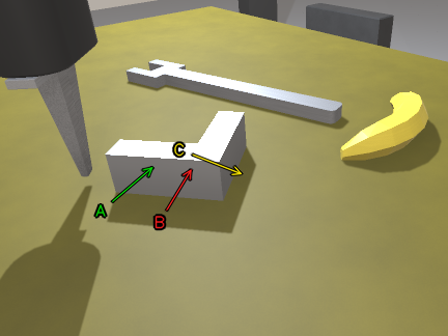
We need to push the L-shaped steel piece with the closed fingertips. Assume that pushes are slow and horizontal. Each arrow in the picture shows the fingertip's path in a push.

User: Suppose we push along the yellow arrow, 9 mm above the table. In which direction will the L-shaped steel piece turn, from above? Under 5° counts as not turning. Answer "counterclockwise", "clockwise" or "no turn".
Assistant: clockwise
